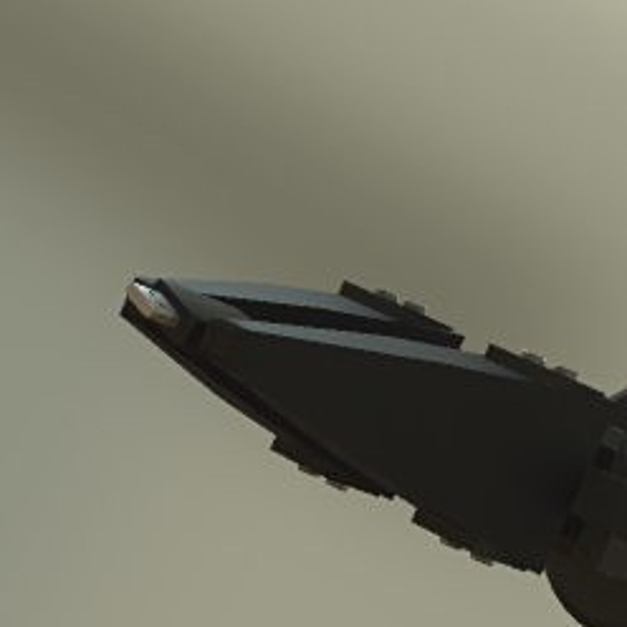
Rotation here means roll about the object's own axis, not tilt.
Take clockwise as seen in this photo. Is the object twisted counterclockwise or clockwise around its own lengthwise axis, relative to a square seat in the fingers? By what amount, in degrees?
clockwise, 18°

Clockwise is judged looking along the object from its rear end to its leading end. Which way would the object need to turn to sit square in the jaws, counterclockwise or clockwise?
clockwise
